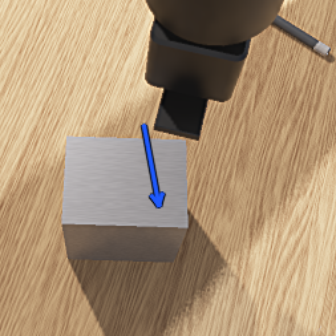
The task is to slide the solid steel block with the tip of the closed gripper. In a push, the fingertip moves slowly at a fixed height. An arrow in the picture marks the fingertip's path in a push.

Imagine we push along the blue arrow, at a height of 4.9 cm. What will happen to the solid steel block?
It slides, and turns clockwise by about 45° (seen from above).
